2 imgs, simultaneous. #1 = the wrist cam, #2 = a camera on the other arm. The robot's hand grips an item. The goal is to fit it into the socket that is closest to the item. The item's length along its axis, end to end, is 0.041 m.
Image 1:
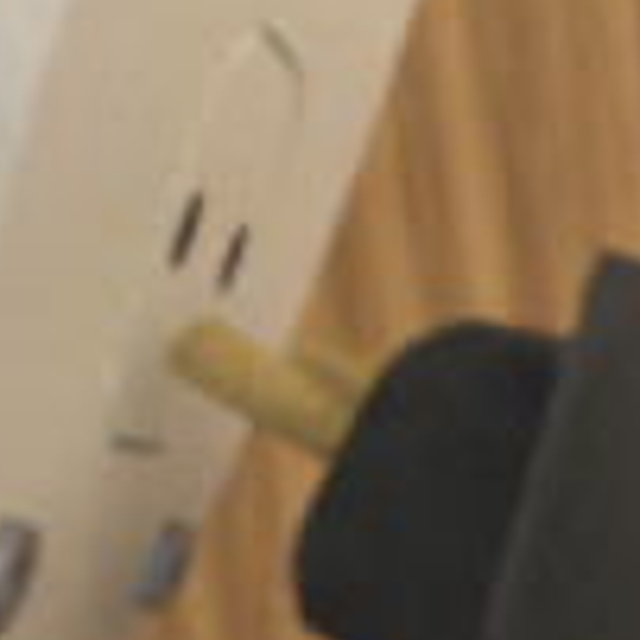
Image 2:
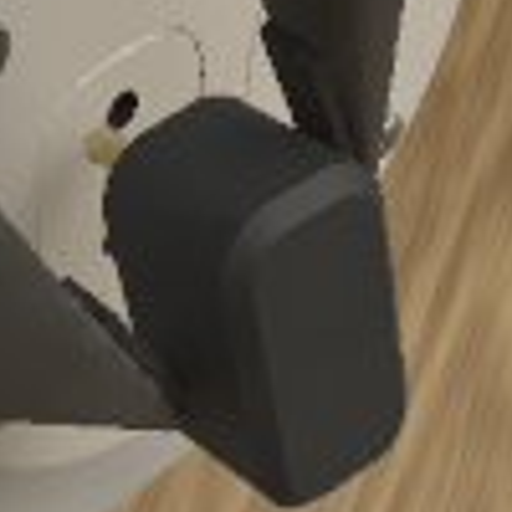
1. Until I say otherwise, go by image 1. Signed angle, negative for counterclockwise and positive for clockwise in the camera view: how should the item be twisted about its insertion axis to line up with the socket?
6.5°
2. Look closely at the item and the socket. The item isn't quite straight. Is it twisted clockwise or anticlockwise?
anticlockwise
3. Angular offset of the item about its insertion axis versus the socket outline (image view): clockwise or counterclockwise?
counterclockwise
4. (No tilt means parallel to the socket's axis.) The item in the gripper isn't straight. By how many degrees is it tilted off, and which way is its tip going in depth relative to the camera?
14.1°, tip away from the camera
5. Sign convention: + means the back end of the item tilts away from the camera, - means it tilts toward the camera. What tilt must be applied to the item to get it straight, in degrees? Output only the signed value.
+14.1
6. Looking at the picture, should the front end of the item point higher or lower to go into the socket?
lower
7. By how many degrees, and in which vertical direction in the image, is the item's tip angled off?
10.0° up
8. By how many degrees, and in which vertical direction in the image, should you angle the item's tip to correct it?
10.0° down
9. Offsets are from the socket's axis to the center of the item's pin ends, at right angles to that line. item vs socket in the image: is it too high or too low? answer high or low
low
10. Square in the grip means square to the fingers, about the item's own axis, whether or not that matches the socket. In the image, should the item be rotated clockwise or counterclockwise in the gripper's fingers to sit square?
counterclockwise
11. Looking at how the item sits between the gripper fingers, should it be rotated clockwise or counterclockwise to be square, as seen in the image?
Counterclockwise
